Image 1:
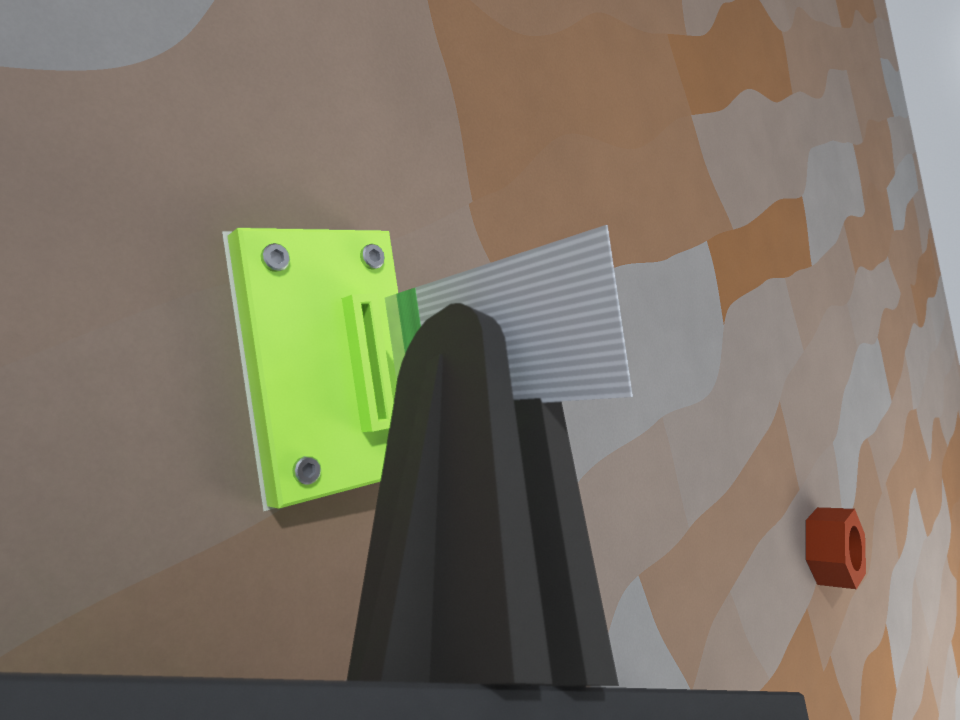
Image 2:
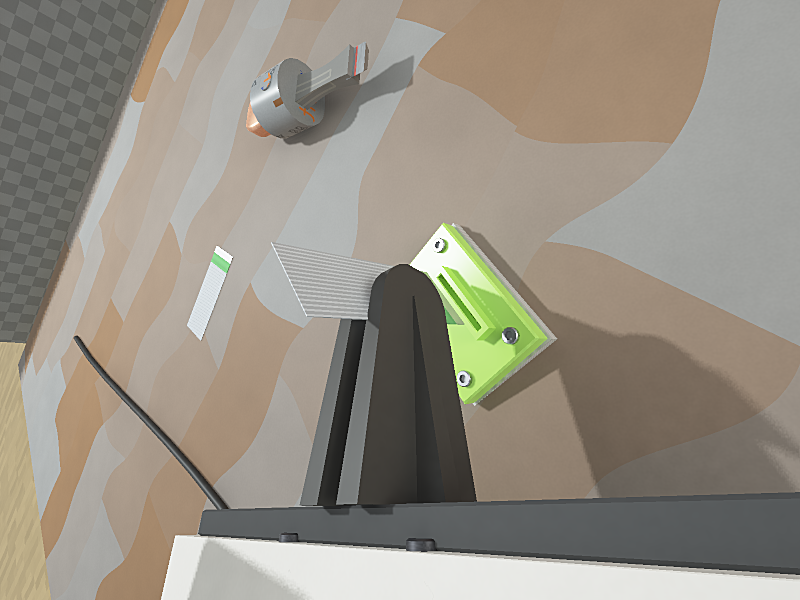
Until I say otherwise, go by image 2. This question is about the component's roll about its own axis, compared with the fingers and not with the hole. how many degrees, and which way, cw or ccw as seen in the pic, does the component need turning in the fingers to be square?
24° cw
